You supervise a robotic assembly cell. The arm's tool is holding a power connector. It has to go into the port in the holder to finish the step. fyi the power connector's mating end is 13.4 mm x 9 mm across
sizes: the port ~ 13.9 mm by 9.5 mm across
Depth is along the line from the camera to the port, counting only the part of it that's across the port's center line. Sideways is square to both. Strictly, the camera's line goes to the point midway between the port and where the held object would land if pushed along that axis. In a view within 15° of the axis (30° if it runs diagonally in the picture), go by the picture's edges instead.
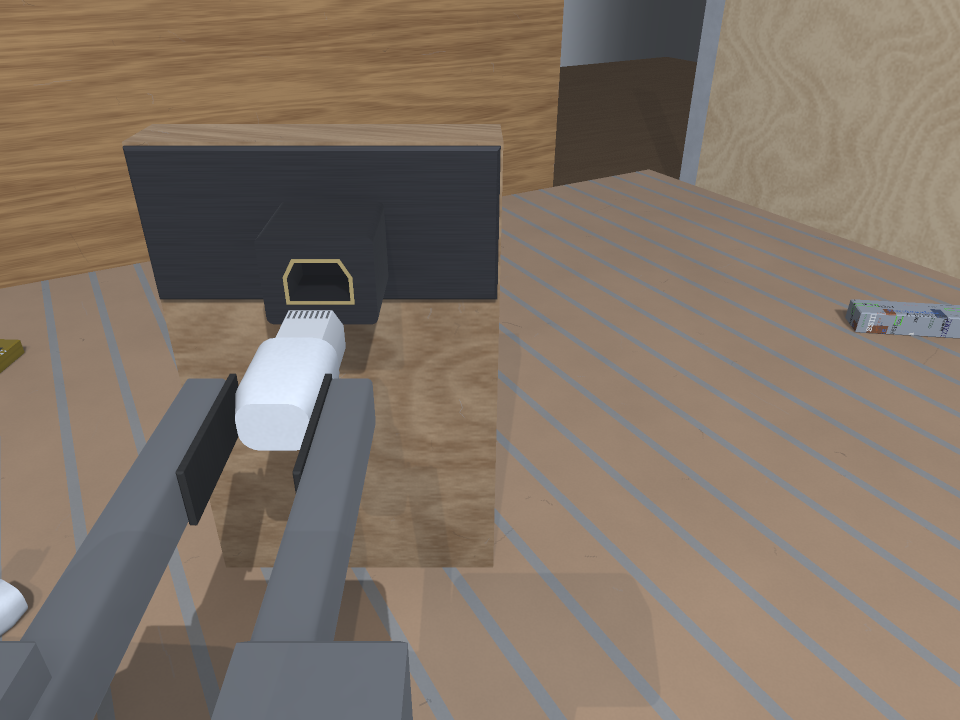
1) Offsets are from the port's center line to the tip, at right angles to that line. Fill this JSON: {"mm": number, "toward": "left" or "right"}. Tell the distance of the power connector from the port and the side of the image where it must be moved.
{"mm": 2.9, "toward": "left"}
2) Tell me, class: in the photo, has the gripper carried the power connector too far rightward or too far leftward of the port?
It has carried it too far rightward.
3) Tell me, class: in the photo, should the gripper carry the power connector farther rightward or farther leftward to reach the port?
It should carry it farther leftward.
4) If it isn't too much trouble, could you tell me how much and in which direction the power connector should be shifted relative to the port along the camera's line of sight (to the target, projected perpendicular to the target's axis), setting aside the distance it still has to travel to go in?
5.4 mm toward the camera
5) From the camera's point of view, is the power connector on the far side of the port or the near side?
The far side
